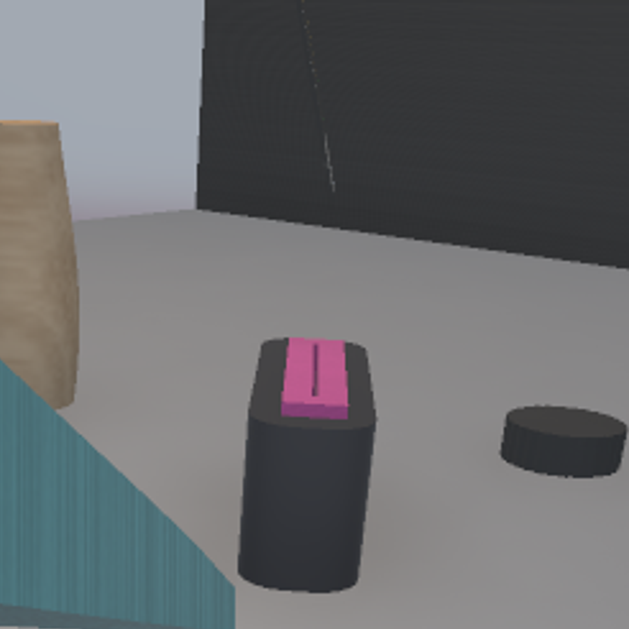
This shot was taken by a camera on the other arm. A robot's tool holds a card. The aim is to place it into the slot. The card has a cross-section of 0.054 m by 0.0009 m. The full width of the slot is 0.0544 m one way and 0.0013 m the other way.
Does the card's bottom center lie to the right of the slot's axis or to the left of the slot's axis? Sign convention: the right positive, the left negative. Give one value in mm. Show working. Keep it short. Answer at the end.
Bottom at [332, 185], slot at [315, 368]
Gap along the axis ≈ 40.9 mm
Pushed straight in, it lands at [315, 369]
Its miss has a component of 0.3 px to the left
Scale that way ≈ 4.24 px/mm
Offset = 0.3 / 4.24 = 0.1 mm
Final answer: -0.1

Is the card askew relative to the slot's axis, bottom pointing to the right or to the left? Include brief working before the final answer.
Bottom at [332, 185]
30 mm back along its center line: [307, 38]
If it were straight, that would be at [345, 34]
The difference has a component of 38.2 px to the left
At about 4.75 px/mm, that's 38.2 / 4.75 = 8.0 mm
Its top leans asin(8.0 / 30) = 15° that way, so its bottom points to the right
Final answer: right

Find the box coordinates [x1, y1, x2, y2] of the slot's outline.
[312, 344, 318, 395]

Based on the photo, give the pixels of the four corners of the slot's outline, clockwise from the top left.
[313, 344], [318, 345], [318, 395], [312, 395]

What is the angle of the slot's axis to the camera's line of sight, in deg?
77°

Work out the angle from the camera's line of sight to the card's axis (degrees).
84°

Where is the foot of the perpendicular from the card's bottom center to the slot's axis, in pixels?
[332, 184]
